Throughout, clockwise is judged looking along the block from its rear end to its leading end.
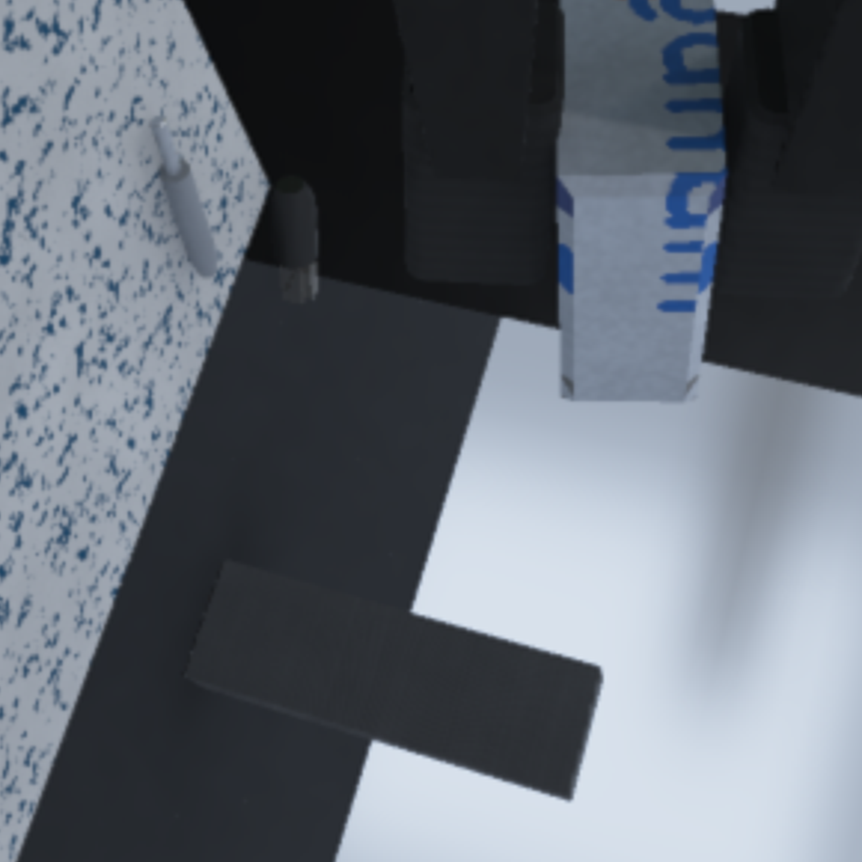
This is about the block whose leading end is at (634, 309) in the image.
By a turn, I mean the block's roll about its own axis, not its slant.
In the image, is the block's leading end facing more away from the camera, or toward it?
toward

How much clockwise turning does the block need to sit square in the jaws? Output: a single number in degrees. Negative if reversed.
-4.8
